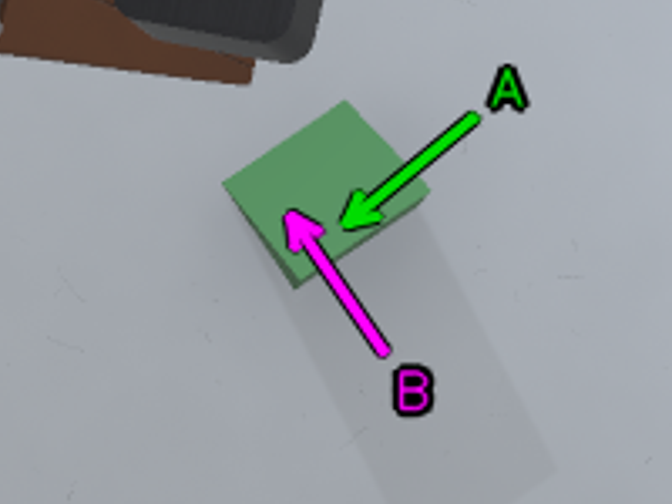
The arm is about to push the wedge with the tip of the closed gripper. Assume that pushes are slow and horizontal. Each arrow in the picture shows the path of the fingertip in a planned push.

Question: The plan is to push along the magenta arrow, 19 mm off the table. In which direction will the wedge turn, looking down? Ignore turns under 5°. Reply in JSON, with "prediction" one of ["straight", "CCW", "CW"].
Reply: {"prediction": "CW"}

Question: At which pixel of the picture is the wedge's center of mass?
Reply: (333, 205)

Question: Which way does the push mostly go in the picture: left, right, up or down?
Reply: up
